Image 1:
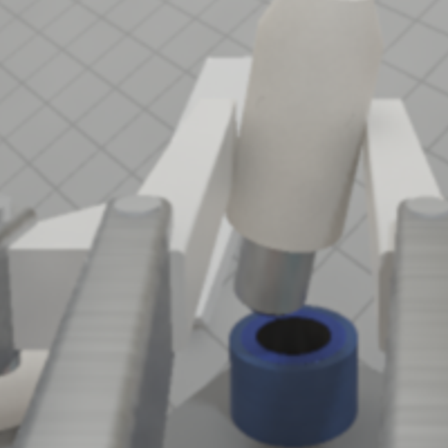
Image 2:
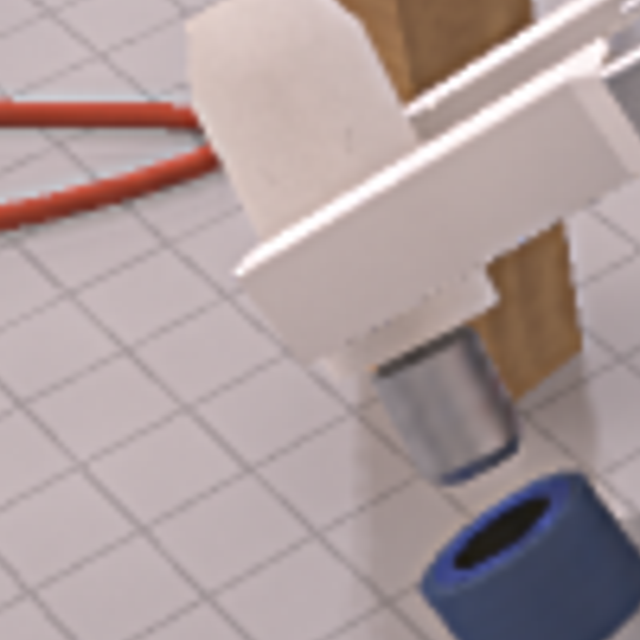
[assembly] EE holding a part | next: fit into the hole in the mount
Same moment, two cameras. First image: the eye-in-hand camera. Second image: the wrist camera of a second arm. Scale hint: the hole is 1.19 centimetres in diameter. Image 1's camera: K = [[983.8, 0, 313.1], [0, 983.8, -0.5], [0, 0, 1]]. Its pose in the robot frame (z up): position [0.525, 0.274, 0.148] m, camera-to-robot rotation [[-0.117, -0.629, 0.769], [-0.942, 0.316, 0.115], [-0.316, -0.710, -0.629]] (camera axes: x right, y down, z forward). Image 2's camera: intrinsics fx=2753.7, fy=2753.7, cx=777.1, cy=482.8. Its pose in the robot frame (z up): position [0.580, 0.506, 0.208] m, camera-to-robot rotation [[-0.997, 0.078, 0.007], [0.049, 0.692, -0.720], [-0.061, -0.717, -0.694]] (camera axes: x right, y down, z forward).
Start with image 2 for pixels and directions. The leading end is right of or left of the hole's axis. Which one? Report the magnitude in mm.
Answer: right, 2.2 mm
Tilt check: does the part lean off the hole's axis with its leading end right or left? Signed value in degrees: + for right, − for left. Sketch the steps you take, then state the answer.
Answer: Leading end at (481, 468)
30 mm back along its center line: (339, 188)
If it were straight, that would be at (296, 218)
The difference has a component of 53.4 px right
At about 10.65 px/mm, that's 53.4 / 10.65 = 5.0 mm
Its tail end leans asin(5.0 / 30) = 10° that way, so its leading end points left
=> -10
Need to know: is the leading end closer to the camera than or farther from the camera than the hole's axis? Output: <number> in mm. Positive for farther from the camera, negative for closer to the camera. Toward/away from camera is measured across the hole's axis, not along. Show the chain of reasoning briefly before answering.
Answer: Image 2: leading end at (481, 468), hole at (501, 532)
Image 1: leading end at (267, 301), hole at (293, 335)
Let g be the gap along the axis, d the offset away from image 2's camera, and s the offset to the right in image 2
s ≈ 2.2 mm
In image 2 it looks 6.2 mm out along the axis: 0.96 g + 0.28 d = 6.2
In image 1 it looks -3.8 mm across the axis (right is positive): 0.92 d + 0.39 s = -3.8
Solving: g = 7.9 mm, d = -5.1 mm
=> -5.1
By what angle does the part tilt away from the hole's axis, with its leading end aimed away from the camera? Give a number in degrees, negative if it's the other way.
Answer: -8
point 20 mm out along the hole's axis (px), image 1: (292, 214)
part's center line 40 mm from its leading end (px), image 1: (317, 53)
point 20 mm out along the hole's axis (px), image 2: (383, 374)
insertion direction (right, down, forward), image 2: [0.54, 0.78, 0.32]
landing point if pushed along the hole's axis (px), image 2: (528, 531)
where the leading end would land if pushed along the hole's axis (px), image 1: (268, 349)
